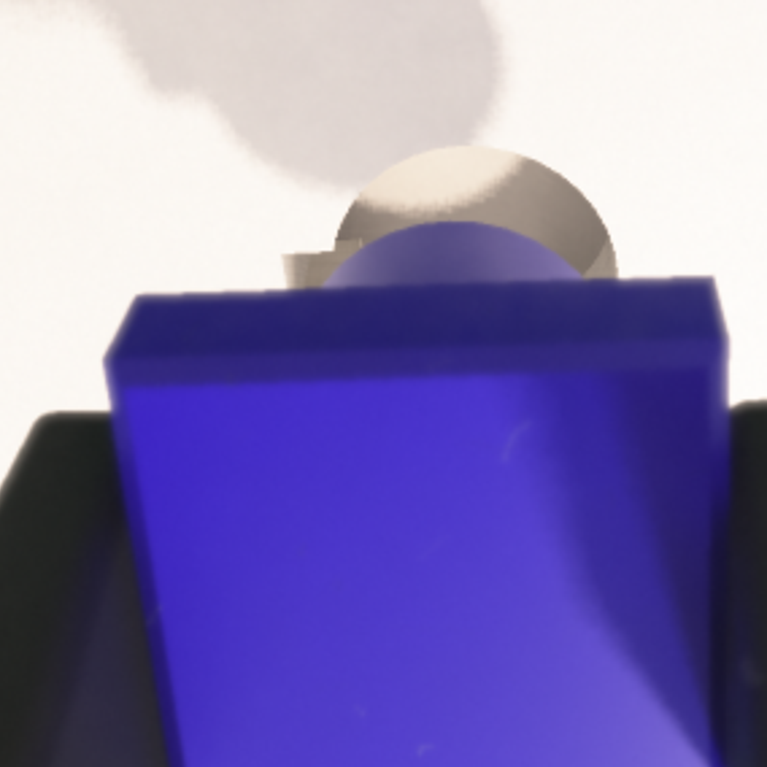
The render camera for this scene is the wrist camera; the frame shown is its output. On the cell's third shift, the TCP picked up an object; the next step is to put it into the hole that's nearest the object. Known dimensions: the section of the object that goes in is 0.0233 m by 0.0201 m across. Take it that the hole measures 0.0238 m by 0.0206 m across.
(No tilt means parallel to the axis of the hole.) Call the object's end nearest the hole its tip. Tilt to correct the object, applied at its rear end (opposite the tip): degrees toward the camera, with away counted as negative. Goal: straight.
-6.3°
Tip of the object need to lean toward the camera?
Yes
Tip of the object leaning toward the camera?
No
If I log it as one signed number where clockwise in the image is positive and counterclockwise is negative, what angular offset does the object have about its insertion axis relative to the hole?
1.8°
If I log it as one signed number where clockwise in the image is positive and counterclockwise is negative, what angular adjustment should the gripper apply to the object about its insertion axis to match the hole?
-1.8°
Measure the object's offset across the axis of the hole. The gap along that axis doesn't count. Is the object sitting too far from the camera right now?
No
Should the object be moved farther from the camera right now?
Yes
